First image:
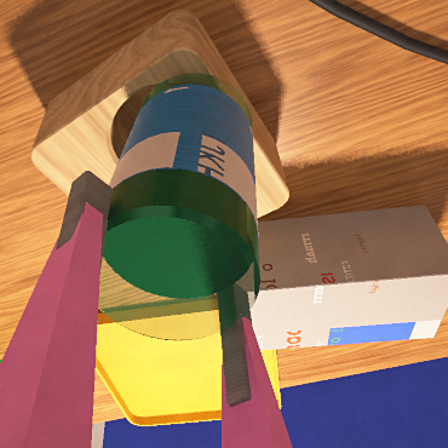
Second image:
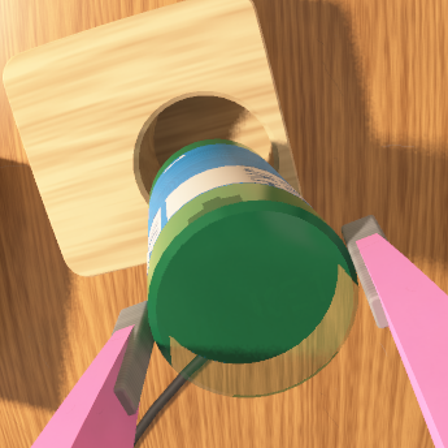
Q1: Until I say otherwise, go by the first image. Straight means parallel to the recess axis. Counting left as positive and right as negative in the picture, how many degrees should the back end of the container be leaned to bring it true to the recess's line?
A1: -6°
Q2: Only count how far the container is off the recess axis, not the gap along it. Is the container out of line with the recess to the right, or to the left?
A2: right
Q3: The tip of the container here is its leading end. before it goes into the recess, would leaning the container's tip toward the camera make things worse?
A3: no
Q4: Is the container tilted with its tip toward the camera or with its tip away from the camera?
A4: It's tilted 7° with its tip away from the camera.
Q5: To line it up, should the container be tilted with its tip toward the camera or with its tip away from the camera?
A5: Tilt it 7° with its tip toward the camera.
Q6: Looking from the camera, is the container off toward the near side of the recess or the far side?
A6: Near side
